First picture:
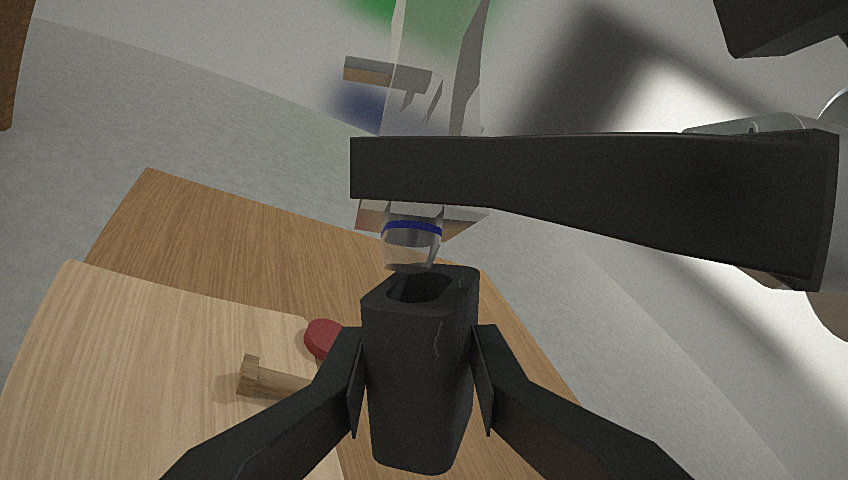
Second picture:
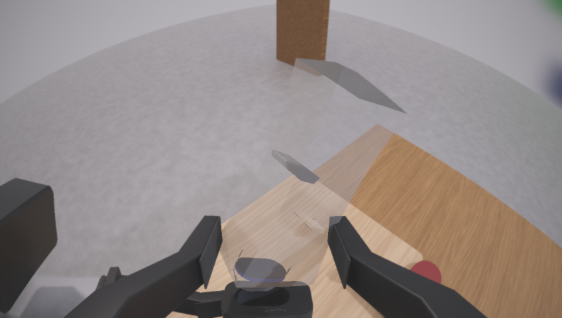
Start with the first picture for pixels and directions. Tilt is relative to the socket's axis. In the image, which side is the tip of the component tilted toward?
Left

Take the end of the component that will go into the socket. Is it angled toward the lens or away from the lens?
Toward the lens

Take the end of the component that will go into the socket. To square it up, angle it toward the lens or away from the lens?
Away from the lens

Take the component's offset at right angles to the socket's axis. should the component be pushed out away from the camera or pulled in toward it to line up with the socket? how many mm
pushed out away from the camera, 2.2 mm

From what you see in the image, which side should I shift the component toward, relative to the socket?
The right
